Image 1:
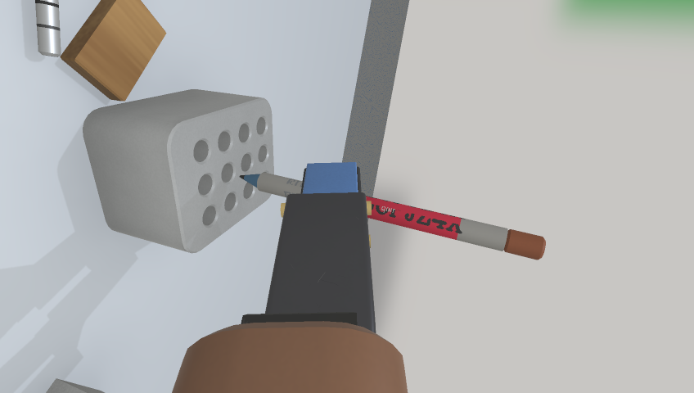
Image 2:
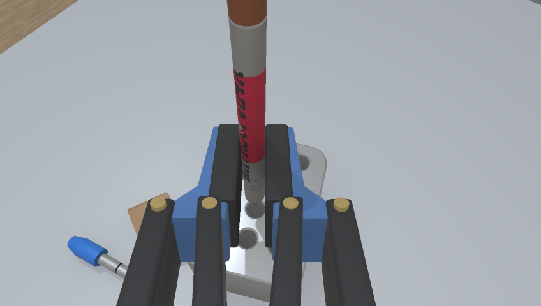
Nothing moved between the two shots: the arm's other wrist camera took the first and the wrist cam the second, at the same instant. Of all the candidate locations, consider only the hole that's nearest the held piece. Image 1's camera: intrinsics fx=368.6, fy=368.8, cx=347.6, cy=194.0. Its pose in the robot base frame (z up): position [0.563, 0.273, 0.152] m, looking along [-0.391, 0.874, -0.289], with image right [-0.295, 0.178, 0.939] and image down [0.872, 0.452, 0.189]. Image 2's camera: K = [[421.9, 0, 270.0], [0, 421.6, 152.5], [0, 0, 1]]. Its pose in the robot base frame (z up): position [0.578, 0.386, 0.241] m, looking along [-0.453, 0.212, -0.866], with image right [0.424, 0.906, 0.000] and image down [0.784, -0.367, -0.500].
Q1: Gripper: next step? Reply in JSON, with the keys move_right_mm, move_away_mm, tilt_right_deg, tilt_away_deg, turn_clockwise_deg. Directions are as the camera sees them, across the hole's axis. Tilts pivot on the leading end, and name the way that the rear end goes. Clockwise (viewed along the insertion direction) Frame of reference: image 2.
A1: {"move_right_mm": 0.1, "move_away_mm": 0.7, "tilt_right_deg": -1, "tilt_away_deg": 2, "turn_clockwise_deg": 0}
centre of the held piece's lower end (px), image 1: [240, 176]
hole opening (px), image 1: [228, 173]
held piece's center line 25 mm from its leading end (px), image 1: [286, 187]
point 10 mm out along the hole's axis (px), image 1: [246, 176]
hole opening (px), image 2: [255, 208]
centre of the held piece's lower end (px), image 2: [255, 204]
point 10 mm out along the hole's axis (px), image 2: [255, 200]
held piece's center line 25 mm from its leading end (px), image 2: [254, 183]
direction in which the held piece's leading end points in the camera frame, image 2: [-0.02, 0.48, 0.88]
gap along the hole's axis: 0.0068 m
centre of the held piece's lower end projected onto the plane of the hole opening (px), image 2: [255, 209]
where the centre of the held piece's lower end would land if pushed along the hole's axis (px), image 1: [227, 173]
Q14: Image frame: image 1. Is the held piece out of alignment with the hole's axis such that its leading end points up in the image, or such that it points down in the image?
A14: up
